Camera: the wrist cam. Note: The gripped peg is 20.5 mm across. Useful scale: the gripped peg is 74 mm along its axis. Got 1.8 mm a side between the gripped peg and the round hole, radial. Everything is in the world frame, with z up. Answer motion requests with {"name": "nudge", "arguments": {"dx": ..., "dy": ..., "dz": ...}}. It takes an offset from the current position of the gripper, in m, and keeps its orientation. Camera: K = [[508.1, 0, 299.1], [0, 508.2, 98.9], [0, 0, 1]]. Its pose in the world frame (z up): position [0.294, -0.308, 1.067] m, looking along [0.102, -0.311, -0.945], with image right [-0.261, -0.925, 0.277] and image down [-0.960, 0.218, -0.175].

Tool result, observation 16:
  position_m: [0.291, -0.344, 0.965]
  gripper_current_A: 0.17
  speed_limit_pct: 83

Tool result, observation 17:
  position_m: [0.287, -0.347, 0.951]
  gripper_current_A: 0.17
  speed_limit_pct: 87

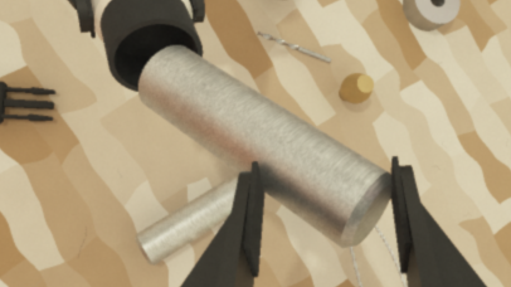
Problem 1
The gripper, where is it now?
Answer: [0.287, -0.347, 0.951]
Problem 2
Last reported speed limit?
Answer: 87%
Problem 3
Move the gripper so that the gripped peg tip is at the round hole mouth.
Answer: {"name": "nudge", "arguments": {"dx": 0.005, "dy": 0.001, "dz": 0.000}}
